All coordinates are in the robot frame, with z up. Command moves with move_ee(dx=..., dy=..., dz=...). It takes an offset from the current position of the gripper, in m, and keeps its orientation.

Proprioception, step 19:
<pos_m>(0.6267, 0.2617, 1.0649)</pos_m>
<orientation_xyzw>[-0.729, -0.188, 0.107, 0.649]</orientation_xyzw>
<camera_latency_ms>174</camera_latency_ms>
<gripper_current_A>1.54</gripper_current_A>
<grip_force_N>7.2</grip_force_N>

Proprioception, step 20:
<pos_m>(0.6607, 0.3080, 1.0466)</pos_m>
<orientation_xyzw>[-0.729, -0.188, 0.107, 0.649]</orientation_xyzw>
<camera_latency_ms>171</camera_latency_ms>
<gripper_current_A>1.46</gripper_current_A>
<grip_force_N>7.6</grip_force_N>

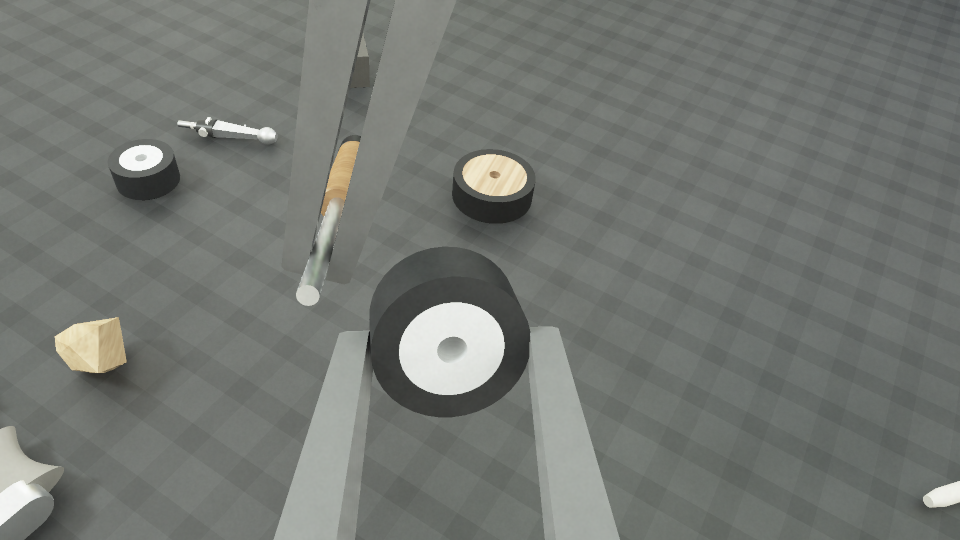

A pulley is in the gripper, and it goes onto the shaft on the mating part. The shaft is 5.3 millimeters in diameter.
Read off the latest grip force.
7.6 N

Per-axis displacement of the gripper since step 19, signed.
(0.0340, 0.0463, -0.0183)
